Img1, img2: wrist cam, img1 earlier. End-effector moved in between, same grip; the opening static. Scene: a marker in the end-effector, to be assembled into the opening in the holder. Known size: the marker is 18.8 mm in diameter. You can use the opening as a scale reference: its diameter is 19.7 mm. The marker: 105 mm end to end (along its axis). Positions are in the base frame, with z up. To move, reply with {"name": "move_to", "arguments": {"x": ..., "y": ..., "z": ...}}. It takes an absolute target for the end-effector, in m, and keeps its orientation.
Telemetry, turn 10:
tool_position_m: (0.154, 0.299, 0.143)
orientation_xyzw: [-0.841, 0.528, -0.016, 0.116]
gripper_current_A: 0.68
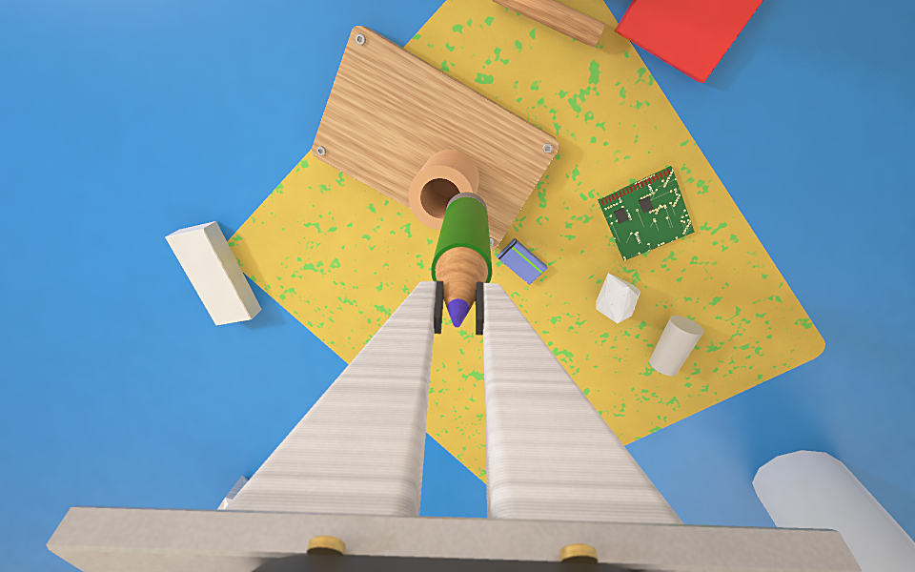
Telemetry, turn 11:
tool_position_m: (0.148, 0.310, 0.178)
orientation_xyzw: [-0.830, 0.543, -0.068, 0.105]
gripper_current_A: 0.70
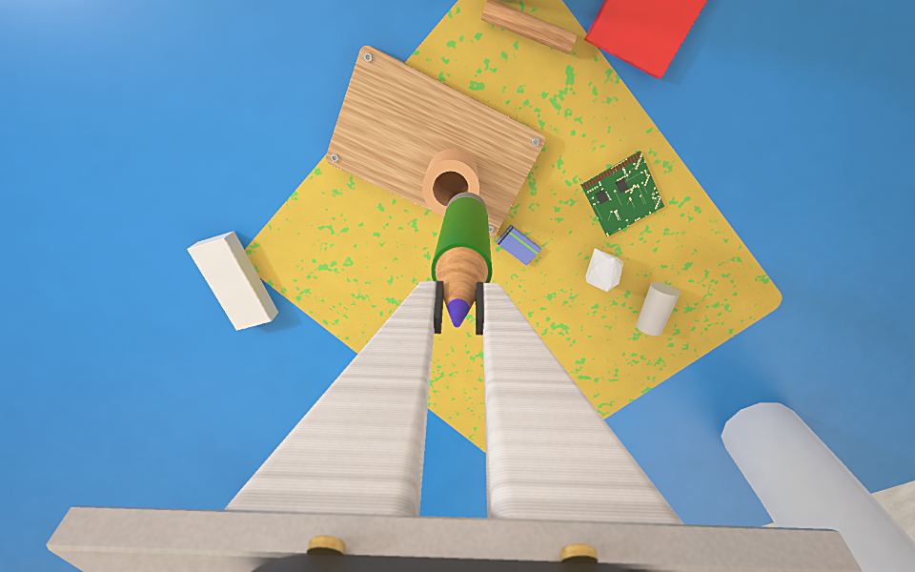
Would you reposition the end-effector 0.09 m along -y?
{"name": "move_to", "arguments": {"x": 0.148, "y": 0.220, "z": 0.178}}
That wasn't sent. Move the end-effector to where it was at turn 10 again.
{"name": "move_to", "arguments": {"x": 0.154, "y": 0.299, "z": 0.143}}
